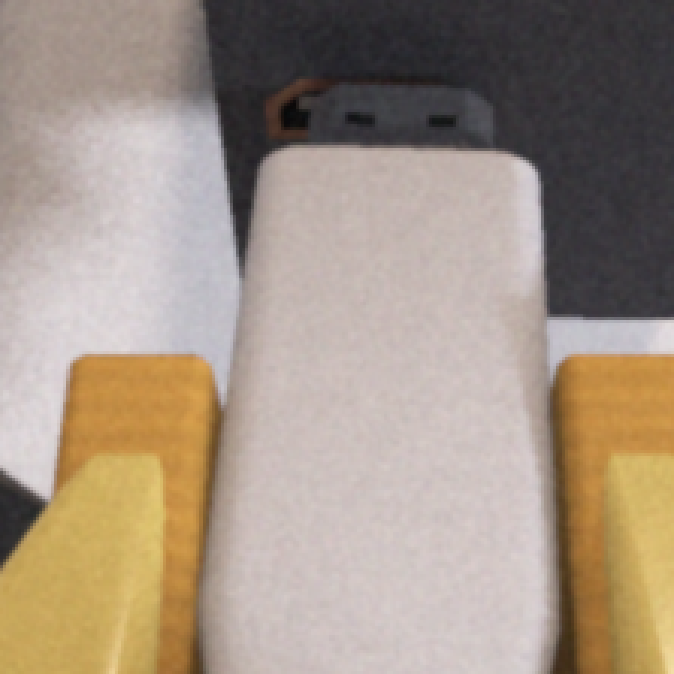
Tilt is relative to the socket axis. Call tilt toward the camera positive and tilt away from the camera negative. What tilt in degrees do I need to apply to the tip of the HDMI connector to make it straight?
+5°
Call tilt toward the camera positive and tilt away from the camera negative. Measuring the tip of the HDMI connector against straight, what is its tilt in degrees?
-5°
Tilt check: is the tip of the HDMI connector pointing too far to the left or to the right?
right
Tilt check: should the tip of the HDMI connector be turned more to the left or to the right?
left
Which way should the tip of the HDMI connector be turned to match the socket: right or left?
Left
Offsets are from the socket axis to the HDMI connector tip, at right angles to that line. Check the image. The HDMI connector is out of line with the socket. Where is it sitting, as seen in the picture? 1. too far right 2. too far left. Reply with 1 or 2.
1
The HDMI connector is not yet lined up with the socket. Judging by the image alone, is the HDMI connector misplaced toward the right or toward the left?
Toward the right
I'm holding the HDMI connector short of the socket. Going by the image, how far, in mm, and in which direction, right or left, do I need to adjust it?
3 mm, left
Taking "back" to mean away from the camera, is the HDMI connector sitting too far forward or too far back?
too far forward
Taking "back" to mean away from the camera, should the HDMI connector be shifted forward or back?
back
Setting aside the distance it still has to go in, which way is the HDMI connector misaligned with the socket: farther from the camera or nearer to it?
Nearer
